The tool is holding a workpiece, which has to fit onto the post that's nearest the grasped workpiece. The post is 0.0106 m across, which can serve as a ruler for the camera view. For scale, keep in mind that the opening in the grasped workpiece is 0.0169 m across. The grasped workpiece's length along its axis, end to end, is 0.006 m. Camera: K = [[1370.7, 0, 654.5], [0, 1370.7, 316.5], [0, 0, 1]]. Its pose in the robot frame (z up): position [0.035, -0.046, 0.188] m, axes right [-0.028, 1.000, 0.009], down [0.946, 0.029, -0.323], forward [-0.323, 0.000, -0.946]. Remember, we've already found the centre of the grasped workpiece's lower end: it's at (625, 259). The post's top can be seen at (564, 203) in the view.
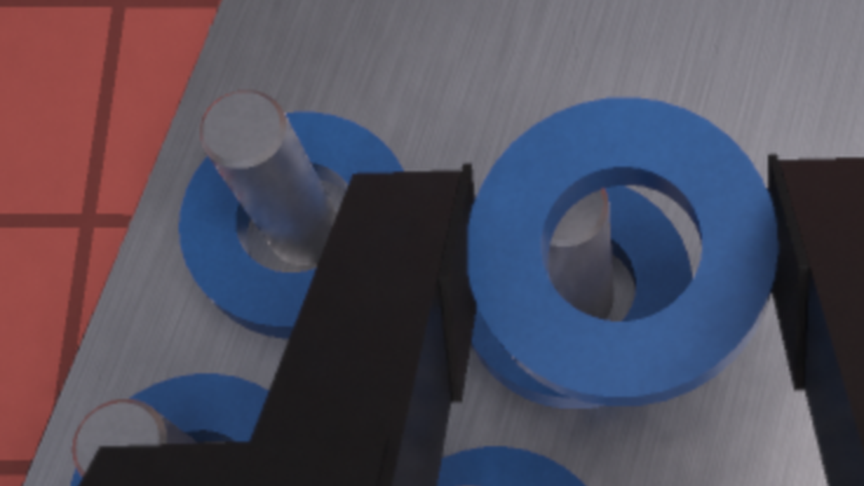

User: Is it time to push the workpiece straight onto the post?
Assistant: Not yet. Swing the workpiece's rear end 4° right and 5° to the far side, pivoting on its lower end. Move the workpiece 6.4 mm left and 12.0 mm to the far side. Then slide it straight on.
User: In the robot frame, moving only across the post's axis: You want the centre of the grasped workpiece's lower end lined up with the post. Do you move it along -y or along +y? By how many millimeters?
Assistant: 7.8 mm -y
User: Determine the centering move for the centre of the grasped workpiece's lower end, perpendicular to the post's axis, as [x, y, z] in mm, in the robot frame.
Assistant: [-11.1, -7.8, 0.0]
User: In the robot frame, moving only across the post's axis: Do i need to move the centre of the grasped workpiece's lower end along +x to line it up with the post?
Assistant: No
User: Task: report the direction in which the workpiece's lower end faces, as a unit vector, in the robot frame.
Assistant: [-0.10, 0.05, -0.99]
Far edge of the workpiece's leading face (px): (611, 119)
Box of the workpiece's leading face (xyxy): [477, 119, 774, 406]
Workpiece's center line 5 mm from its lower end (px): (622, 246)
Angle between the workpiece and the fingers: 43°
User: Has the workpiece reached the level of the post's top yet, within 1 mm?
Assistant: No
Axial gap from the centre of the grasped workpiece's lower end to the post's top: 10.9 mm
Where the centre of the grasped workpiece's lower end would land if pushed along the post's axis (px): (626, 293)
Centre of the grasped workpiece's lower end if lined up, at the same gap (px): (558, 164)
